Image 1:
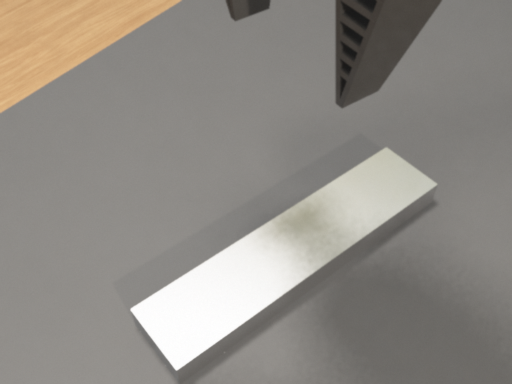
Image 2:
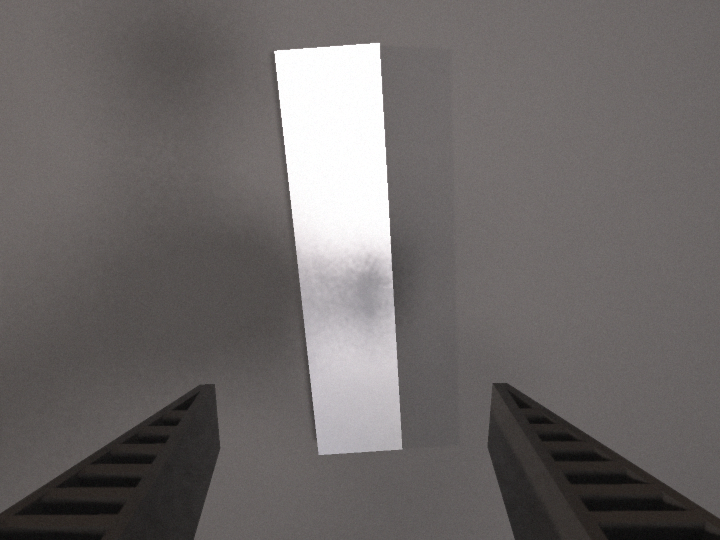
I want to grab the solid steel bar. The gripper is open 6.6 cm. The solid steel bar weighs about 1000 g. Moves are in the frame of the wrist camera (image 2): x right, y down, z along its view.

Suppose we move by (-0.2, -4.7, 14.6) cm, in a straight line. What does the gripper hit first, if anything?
The table

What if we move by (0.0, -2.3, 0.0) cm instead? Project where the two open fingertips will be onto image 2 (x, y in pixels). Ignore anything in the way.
(217, 319) and (489, 318)

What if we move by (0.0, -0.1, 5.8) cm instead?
(259, 369) and (451, 368)
